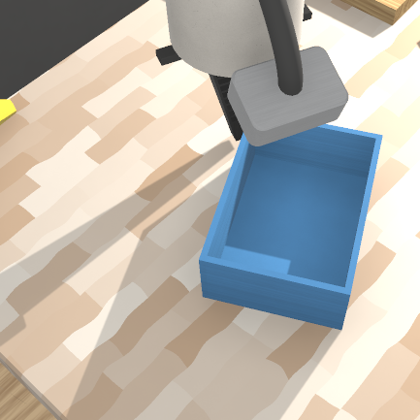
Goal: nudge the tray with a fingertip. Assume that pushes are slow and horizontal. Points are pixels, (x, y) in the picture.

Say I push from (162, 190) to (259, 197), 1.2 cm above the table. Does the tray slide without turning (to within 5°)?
No.
